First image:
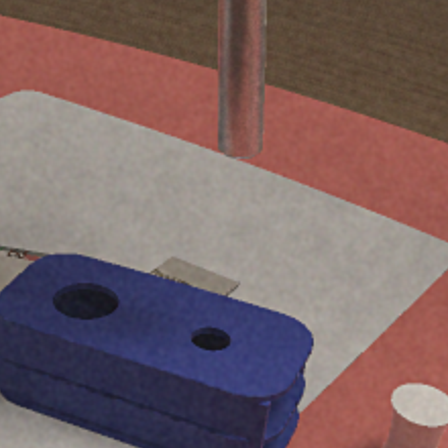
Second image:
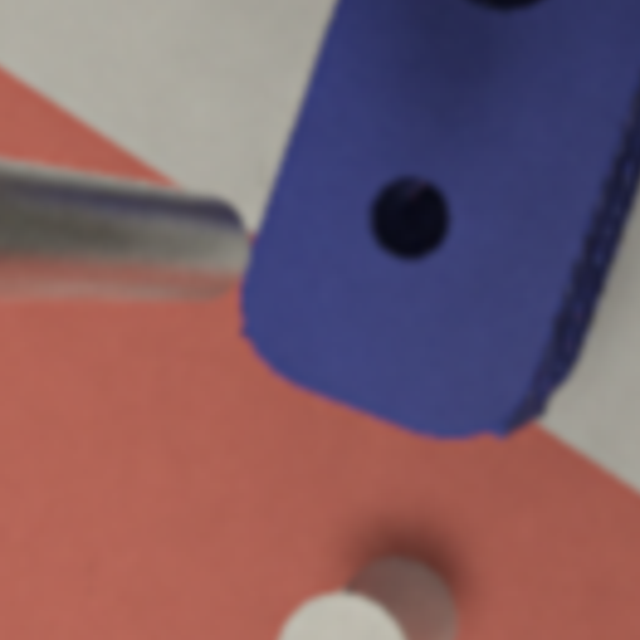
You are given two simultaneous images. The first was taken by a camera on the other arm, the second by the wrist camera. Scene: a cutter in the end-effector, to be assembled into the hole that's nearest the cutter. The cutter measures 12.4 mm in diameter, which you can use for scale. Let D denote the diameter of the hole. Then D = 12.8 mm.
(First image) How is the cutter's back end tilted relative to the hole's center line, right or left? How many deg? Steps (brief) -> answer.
Leading end at x=239, y=150
30 mm back along its center line: x=241, y=50
If it were straight, that would be at x=250, y=49
The difference has a component of 8.2 px left
At about 3.85 px/mm, that's 8.2 / 3.85 = 2.1 mm
Its back end leans asin(2.1 / 30) = 4° that way, so its leading end points right
So: 4° left

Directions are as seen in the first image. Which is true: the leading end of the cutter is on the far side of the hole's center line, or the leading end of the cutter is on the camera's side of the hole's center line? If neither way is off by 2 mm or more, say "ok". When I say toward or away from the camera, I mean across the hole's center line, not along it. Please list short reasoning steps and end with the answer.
The first image: leading end at x=239, y=150, hole at x=210, y=338
The second image: leading end at x=202, y=248, hole at x=409, y=218
Let g be the gap along the axis, d the offset away from the first image's camera, and s the offset to the right in the first image
s ≈ 2.5 mm
In the first image it looks 52.6 mm out along the axis: 0.82 g + 0.57 d = 52.6
In the second image it looks 22.8 mm out along the axis: 0.3 g - 0.95 d + 0.08 s = 22.8
Solving: g = 66.2 mm, d = -2.9 mm
So: Camera's side
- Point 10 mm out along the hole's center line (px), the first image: x=213, y=312
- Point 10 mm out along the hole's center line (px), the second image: x=388, y=219
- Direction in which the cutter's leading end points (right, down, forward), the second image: [0.20, 0.07, 0.98]
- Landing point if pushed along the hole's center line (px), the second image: x=389, y=234
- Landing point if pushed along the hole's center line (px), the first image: x=218, y=345
